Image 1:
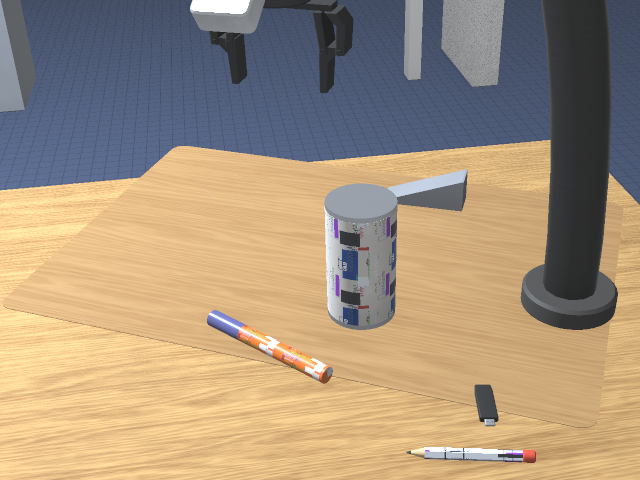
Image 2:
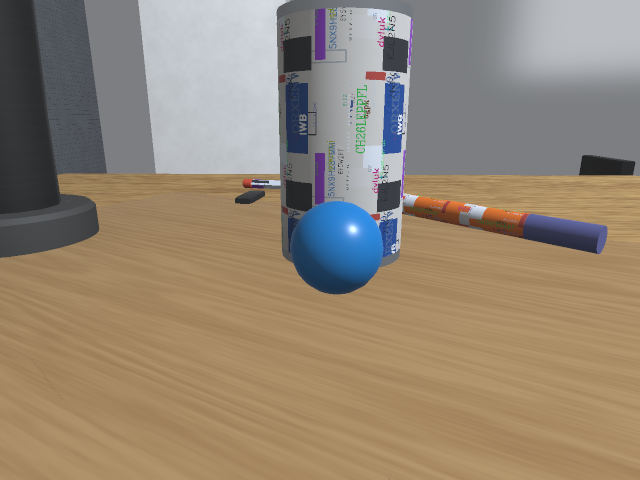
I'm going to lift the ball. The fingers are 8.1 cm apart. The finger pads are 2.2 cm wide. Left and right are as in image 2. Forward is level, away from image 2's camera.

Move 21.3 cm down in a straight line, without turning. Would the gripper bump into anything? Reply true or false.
true
